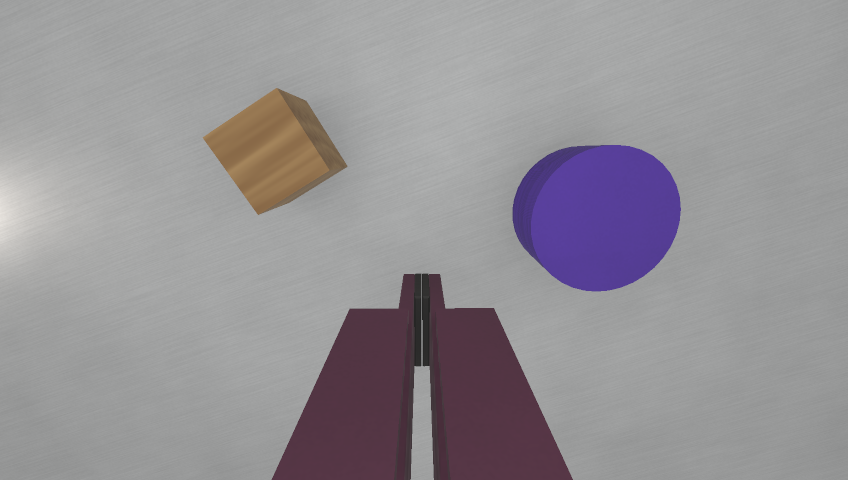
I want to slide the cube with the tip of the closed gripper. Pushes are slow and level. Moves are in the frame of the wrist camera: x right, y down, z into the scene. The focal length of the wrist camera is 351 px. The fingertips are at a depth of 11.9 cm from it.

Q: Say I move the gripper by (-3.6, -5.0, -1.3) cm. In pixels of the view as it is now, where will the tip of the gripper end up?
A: (301, 145)

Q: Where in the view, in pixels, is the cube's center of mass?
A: (284, 153)

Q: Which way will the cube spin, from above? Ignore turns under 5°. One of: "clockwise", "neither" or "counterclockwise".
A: counterclockwise
